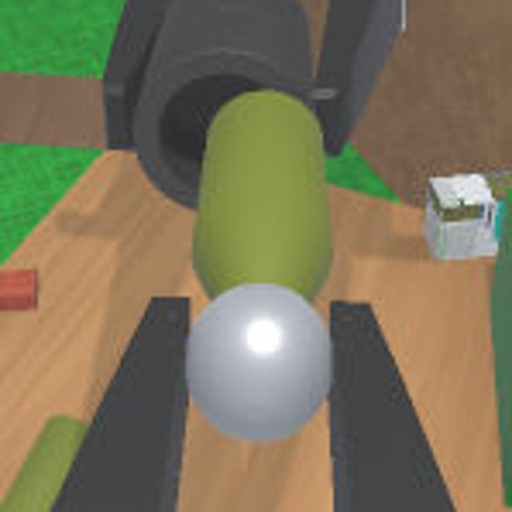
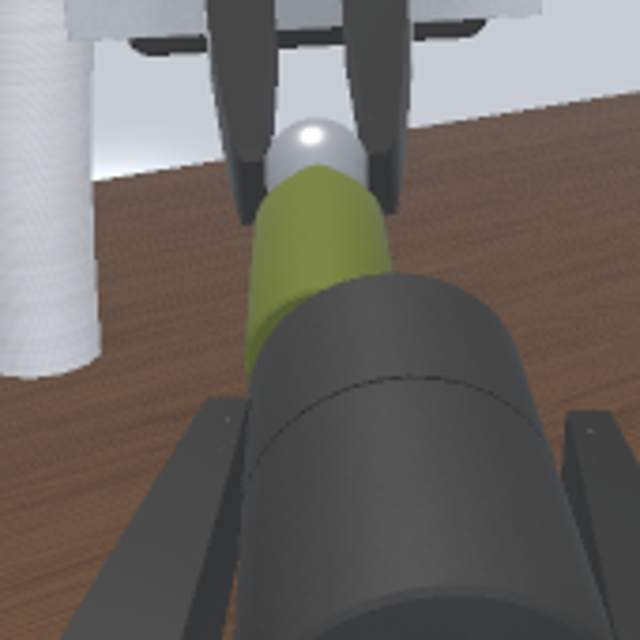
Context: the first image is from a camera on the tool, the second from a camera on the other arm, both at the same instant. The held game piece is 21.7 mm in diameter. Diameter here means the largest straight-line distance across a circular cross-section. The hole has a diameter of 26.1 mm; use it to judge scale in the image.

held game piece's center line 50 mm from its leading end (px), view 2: (318, 198)
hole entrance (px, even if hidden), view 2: (387, 394)
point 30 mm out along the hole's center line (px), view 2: (372, 278)
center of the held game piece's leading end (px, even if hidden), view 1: (265, 142)
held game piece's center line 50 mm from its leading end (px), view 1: (260, 304)
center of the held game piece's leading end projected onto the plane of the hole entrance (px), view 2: (327, 387)
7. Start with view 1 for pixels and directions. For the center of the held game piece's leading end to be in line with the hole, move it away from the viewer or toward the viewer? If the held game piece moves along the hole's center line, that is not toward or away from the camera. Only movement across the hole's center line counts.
away
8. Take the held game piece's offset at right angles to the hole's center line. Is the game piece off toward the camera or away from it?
toward
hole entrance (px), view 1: (225, 135)
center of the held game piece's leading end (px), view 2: (326, 360)
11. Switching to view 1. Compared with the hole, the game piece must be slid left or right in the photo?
Left
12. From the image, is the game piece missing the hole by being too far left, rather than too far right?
No
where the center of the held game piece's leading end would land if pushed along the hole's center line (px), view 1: (265, 128)
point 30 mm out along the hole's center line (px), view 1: (216, 217)
